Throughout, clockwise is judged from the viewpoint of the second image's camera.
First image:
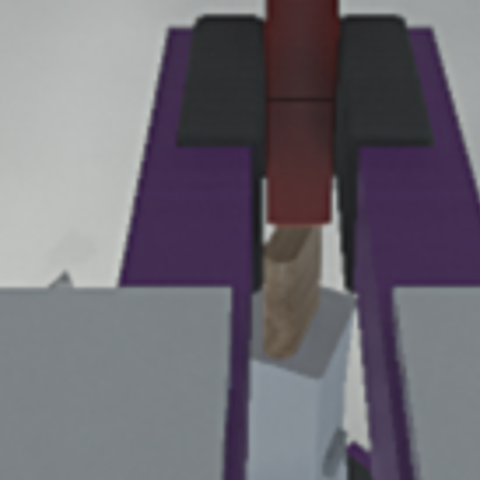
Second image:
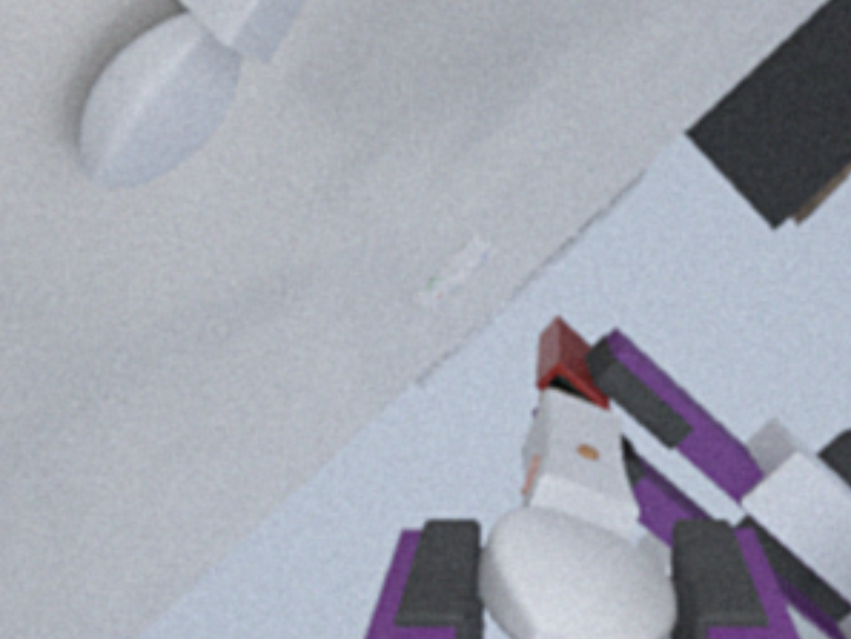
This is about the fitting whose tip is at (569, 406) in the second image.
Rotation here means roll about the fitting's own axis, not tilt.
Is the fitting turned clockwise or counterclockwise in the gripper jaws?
Clockwise
